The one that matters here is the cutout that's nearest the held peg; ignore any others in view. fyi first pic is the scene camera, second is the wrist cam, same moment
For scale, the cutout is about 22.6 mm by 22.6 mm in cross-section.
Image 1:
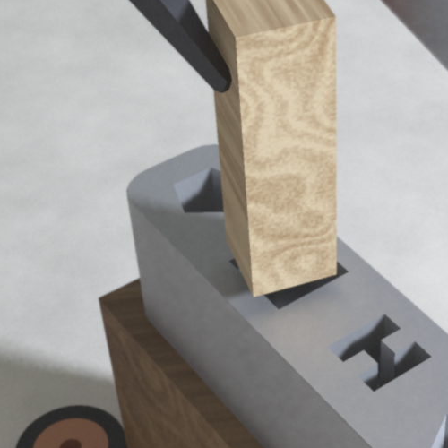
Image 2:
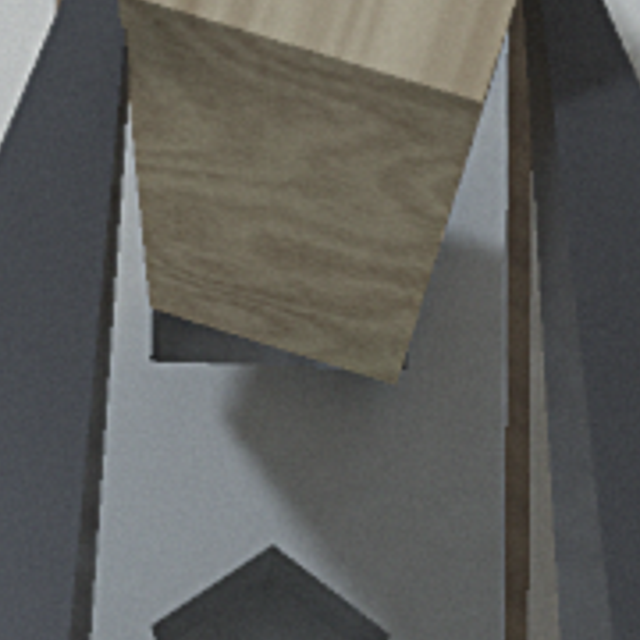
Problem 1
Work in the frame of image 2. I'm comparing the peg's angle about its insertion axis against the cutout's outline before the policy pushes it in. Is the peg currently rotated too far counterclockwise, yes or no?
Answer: No.
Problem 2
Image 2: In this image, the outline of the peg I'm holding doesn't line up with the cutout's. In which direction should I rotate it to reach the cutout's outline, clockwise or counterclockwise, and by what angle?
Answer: Counterclockwise, 16°.
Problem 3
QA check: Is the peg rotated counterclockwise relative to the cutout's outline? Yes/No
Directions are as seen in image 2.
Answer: No
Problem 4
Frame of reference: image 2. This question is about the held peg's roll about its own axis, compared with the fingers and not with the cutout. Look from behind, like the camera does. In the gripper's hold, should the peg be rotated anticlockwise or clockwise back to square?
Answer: It should be rotated anticlockwise by 16 degrees.
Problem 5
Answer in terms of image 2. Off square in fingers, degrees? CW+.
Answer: +16°
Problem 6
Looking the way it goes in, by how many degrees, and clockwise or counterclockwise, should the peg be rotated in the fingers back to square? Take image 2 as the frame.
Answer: It should be rotated 16° counterclockwise back to square.
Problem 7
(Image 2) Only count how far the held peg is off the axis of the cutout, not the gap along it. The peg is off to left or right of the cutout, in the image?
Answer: Right
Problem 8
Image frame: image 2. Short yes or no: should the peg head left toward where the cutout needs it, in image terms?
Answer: Yes
